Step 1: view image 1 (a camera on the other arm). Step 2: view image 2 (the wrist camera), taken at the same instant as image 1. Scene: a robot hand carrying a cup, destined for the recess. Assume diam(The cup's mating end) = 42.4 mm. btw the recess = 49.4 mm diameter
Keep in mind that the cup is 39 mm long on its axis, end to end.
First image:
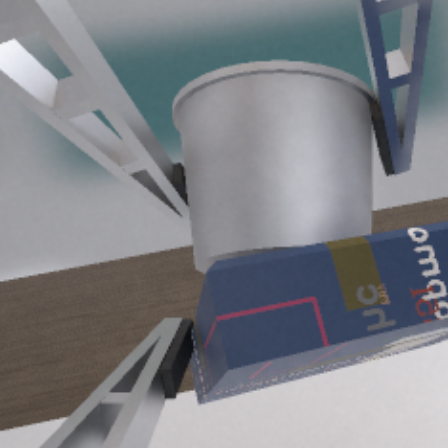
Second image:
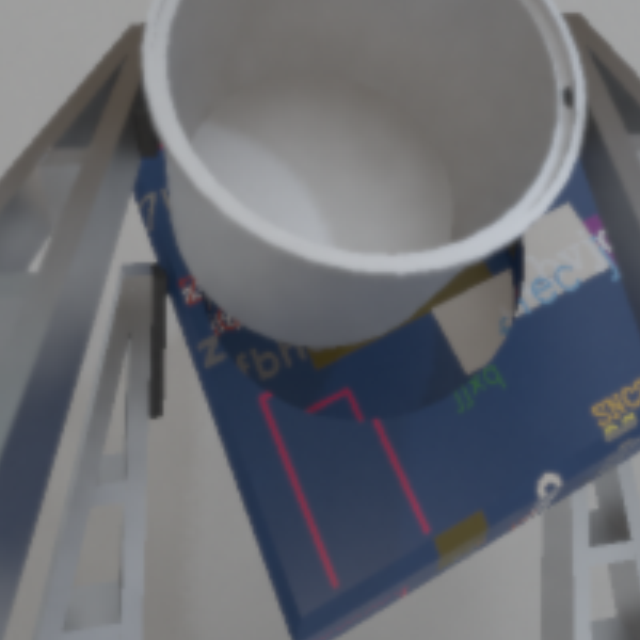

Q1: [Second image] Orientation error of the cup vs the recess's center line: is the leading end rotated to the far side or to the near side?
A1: Far side
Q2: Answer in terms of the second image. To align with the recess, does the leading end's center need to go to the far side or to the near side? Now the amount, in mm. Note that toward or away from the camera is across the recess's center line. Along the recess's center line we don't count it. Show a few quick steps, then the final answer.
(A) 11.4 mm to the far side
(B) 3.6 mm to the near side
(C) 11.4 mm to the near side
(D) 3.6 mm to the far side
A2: The second image: leading end at (317, 195), recess at (360, 242)
The first image: leading end at (284, 264), recess at (315, 291)
Let g be the gap along the axis, d the offset away from the second image's camera, and s the offset to the right in the second image
s ≈ -6.0 mm
In the second image it looks 6.8 mm out along the axis: 0.41 g + 0.91 d + 0.04 s = 6.8
In the first image it looks 8.2 mm out along the axis: 0.98 g - 0.19 d + 0.01 s = 8.2
Solving: g = 9.1 mm, d = 3.6 mm
So: B
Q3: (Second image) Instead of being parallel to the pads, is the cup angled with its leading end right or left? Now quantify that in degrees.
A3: Left, 12°
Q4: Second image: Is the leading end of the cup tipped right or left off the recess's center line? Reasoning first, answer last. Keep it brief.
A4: Leading end at (317, 195)
30 mm back along its center line: (356, 89)
If it were straight, that would be at (306, 79)
The difference has a component of 49.4 px right
At about 8.17 px/mm, that's 49.4 / 8.17 = 6.0 mm
Its rear end leans asin(6.0 / 30) = 12° that way, so its leading end points left
So: Left
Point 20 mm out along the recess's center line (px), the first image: (294, 212)
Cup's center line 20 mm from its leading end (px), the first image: (280, 185)
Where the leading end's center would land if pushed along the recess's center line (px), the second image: (320, 223)
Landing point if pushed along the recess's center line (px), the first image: (293, 300)
